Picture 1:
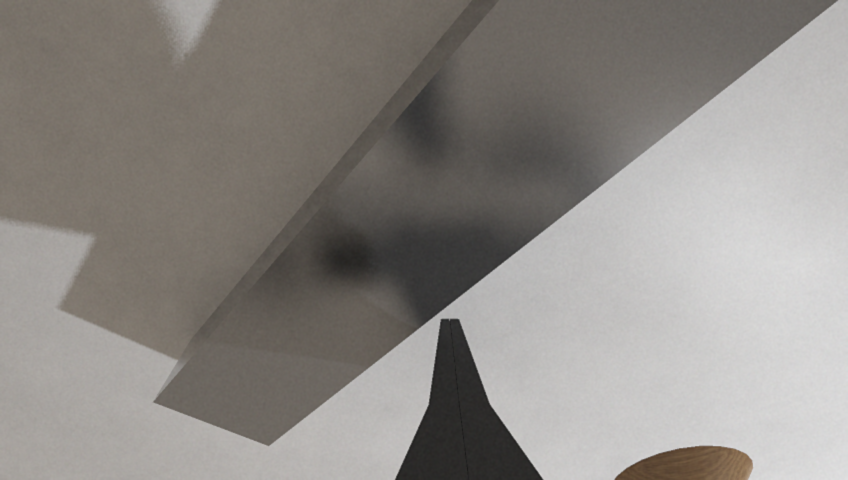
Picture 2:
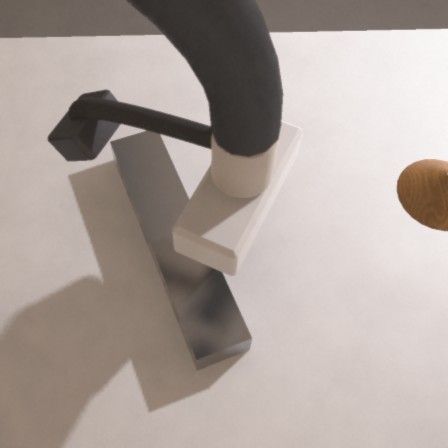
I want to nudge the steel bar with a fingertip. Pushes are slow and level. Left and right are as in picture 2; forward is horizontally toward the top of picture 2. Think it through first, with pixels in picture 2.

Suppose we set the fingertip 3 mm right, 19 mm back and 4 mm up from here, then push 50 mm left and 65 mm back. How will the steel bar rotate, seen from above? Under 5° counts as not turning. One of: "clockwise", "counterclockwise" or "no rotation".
Center of mass: [175, 239]
Path: [237, 269] to [171, 347]
Looking along the push, its line passes 57 mm left of the center of mass.
Pushing on the left turns it clockwise.
Answer: clockwise
